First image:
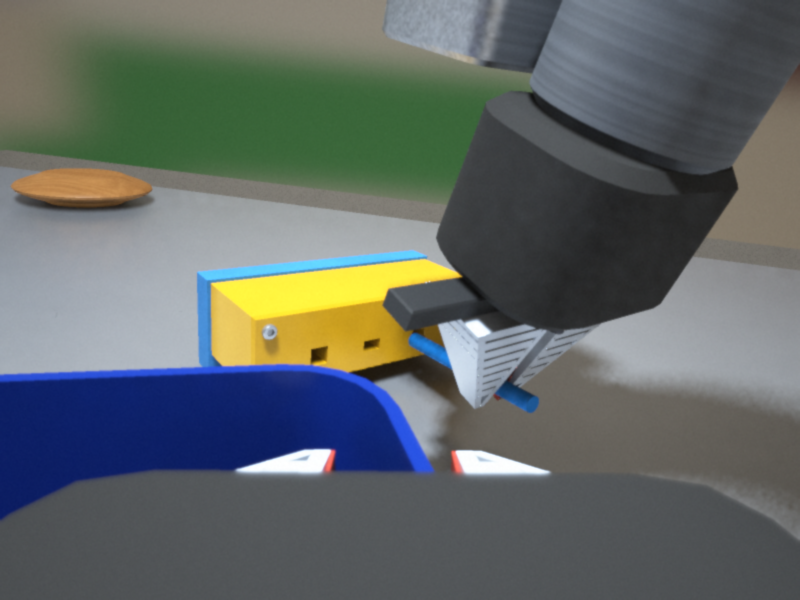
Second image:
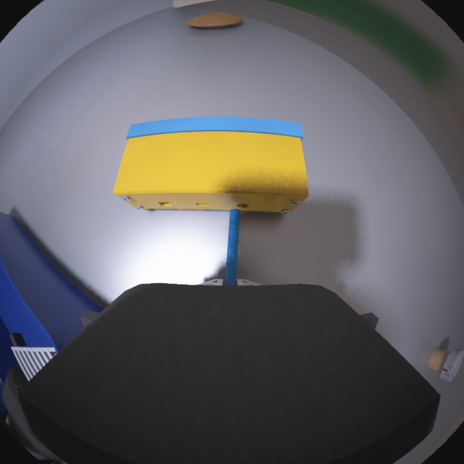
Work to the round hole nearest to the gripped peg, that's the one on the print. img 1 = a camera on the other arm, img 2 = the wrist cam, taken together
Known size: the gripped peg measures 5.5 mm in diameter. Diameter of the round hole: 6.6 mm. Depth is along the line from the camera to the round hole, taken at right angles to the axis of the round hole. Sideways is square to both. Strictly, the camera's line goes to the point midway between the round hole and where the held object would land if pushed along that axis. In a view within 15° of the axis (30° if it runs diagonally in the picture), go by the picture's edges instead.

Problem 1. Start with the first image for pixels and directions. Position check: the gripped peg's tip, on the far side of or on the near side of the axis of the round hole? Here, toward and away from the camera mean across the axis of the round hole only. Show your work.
The first image: tip at (414, 339), round hole at (418, 335)
The second image: tip at (235, 210), round hole at (243, 205)
Let g be the gap along the axis, d the offset away from the first image's camera, and s the offset downward in the first image
s ≈ 2.3 mm
In the first image it looks -0.4 mm out along the axis: 0.72 g + 0.7 d = -0.4
In the second image it looks -4.2 mm across the axis (right is positive): 0.81 d - 0.59 s = -4.2
Solving: g = 2.9 mm, d = -3.5 mm
Final answer: Near side
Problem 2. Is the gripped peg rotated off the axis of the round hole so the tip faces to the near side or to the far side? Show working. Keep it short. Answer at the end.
If it were straight, the gripped peg would be seen about 46° from end-on
It's seen about 42° from end-on
Its rear end leans 46 - 42 = 4° to the near side, so its tip points to the far side
Final answer: Far side
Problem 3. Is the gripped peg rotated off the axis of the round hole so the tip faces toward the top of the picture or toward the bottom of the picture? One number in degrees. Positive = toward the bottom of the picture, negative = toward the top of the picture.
1
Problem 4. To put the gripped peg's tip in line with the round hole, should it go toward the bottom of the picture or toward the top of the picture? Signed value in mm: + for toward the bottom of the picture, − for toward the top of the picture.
-2.3
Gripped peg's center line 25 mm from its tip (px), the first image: (457, 363)
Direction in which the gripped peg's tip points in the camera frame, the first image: [-0.57, -0.27, 0.77]
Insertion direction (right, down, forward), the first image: [-0.60, -0.32, 0.74]
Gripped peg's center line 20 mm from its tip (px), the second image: (232, 247)
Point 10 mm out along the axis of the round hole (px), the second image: (242, 223)
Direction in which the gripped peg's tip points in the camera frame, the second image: [0.07, -0.97, 0.23]
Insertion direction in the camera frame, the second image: [0.03, -0.98, 0.18]
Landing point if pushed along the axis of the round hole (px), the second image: (235, 205)
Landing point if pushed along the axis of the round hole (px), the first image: (409, 337)
